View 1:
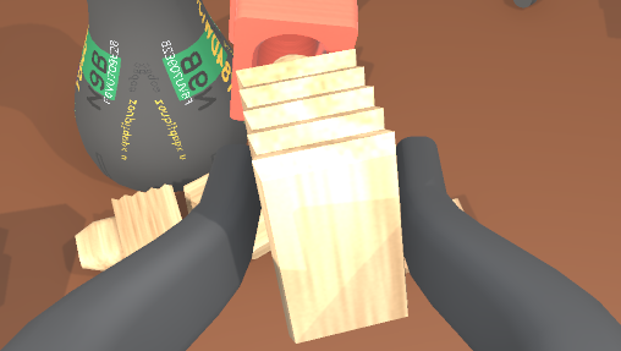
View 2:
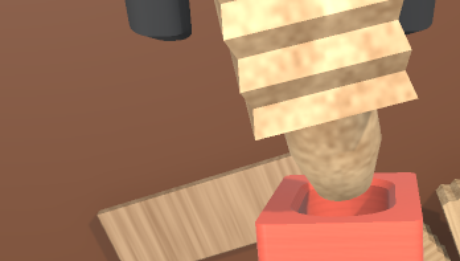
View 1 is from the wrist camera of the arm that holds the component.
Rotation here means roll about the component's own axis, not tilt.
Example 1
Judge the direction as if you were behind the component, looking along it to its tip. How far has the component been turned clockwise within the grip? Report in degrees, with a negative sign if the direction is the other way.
-3
